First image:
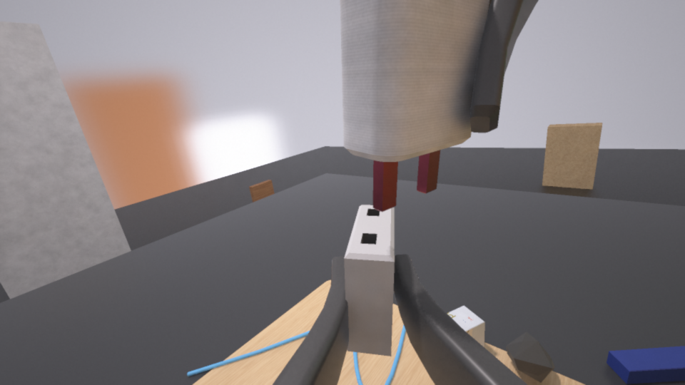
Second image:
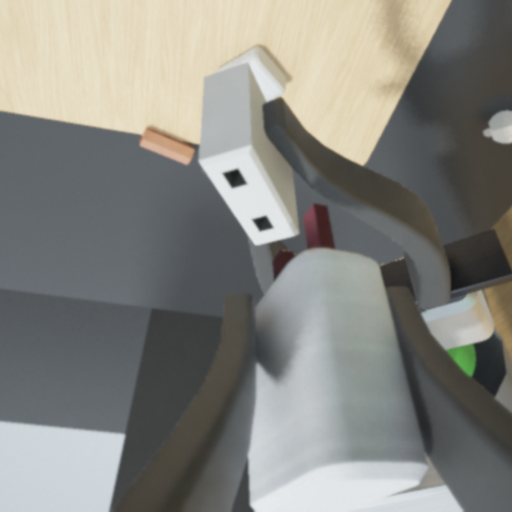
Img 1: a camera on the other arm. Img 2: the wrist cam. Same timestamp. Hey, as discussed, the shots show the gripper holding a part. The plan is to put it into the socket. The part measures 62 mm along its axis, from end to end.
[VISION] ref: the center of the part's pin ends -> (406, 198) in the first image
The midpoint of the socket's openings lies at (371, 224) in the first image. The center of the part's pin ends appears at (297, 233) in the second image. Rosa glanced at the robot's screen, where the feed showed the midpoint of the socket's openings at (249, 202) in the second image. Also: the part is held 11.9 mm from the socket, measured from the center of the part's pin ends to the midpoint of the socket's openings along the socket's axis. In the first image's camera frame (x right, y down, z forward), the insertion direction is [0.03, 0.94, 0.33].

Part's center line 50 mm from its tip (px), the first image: (417, 28)
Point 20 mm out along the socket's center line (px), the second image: (251, 261)
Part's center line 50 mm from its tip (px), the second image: (324, 434)
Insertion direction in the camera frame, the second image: [-0.04, -0.73, 0.68]
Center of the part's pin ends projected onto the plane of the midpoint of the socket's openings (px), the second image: (294, 200)
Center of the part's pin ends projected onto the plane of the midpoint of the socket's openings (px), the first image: (405, 230)
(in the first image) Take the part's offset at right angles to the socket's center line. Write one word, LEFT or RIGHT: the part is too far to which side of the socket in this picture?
RIGHT
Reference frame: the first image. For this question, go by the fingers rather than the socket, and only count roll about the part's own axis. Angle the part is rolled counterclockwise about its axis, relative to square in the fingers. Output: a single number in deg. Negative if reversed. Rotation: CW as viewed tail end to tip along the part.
-23
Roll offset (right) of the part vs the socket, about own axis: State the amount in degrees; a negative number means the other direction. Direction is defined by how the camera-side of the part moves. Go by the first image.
-41
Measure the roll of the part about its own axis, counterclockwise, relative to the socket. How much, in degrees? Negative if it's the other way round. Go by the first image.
-41
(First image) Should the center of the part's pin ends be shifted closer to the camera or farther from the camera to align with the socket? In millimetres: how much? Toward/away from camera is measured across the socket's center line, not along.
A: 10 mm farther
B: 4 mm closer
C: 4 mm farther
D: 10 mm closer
C
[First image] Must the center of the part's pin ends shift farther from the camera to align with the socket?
Yes
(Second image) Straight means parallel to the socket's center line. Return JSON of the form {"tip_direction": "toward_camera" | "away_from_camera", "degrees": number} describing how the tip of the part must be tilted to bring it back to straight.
{"tip_direction": "away_from_camera", "degrees": 2}
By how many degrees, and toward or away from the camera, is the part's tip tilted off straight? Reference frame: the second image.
2 degrees, toward the camera.
